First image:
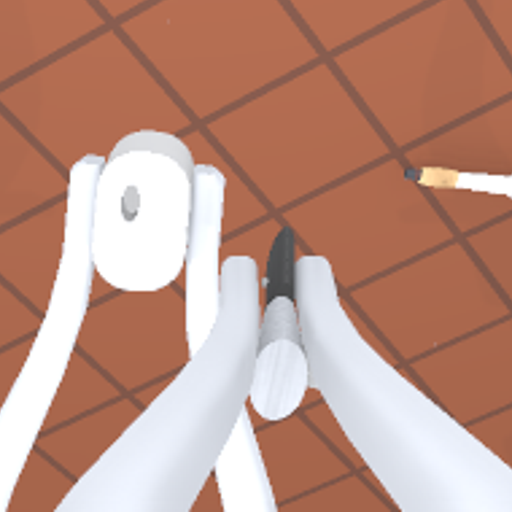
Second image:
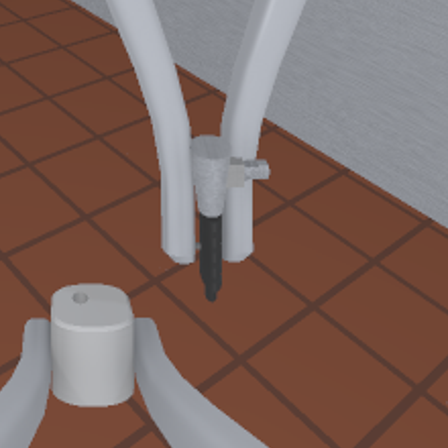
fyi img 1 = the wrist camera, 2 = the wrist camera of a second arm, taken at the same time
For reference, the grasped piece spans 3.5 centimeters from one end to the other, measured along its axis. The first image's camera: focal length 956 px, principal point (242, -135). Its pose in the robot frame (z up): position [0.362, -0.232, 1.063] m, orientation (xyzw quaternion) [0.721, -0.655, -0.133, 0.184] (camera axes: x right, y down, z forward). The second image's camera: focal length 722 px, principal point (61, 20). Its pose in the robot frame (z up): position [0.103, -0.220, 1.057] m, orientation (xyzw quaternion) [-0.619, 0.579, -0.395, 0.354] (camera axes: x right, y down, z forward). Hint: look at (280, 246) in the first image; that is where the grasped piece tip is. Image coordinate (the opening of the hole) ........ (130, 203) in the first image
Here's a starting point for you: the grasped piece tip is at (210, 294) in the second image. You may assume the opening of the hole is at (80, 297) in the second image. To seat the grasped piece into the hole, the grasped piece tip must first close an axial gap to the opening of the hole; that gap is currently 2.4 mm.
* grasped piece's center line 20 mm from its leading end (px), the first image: (279, 316)
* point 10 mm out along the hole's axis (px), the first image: (124, 222)
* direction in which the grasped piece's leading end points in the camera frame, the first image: [0.05, -0.19, 0.98]
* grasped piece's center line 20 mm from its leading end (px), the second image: (210, 211)
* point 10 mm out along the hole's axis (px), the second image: (80, 254)
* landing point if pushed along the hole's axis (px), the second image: (210, 304)
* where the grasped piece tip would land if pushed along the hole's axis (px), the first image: (279, 241)
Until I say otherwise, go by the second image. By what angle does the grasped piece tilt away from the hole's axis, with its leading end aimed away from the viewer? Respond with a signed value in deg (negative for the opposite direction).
12.2
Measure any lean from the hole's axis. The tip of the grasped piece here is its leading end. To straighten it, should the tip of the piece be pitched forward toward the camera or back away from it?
The tip should be pitched forward toward the camera.
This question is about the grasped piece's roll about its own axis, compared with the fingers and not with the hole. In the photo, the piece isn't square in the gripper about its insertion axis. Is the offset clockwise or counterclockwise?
Clockwise
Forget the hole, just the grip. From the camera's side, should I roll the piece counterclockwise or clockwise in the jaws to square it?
counterclockwise
